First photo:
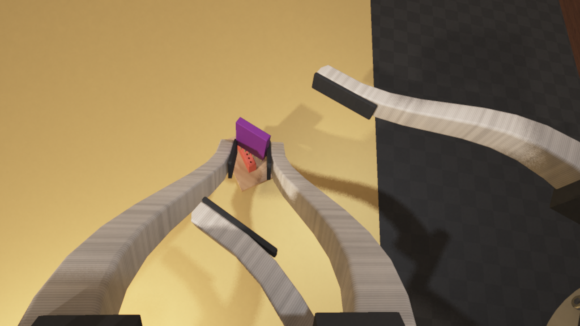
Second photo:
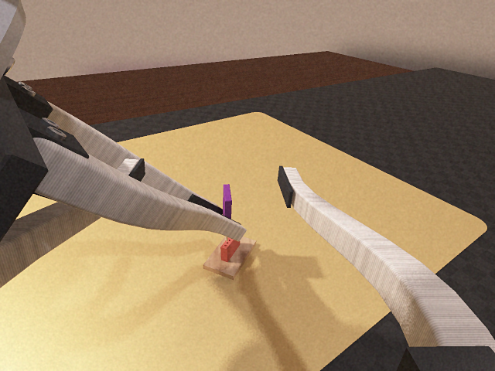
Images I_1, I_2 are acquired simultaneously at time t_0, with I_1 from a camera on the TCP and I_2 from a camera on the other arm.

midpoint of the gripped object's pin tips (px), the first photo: (250, 155)
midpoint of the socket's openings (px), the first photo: (246, 152)
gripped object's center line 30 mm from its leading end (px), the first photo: (253, 128)
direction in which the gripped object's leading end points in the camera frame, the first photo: [-0.16, 0.36, 0.92]
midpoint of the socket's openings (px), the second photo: (230, 238)
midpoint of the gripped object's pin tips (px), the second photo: (226, 233)
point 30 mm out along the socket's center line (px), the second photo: (229, 199)
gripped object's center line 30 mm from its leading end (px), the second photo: (227, 192)
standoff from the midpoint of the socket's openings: 9.0 mm
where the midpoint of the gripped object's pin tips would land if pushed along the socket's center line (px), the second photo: (226, 244)
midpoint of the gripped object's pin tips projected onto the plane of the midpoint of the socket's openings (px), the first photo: (250, 160)

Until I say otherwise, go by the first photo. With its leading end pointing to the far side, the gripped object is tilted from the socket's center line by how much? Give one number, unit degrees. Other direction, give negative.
-2

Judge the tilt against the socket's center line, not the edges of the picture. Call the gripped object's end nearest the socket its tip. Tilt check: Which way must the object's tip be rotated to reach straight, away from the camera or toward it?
The tip must be rotated 2° away from the camera.

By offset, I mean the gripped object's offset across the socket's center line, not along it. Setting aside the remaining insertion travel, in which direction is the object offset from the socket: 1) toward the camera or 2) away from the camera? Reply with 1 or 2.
1

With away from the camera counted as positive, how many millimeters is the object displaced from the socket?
-5.2 mm

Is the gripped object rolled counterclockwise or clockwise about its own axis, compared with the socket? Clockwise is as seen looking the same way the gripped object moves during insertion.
counterclockwise

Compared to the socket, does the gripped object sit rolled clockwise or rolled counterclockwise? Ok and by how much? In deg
counterclockwise, 32 deg

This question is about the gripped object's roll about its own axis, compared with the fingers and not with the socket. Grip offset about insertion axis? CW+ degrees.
+30°

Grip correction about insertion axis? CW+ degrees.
-30°

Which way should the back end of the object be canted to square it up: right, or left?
It should be canted left.

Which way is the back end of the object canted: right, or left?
It's canted right.

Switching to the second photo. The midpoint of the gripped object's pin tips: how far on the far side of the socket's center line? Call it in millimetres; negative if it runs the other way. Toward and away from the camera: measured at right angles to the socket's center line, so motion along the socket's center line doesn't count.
-5.1

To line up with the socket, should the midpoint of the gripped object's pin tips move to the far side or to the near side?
far side
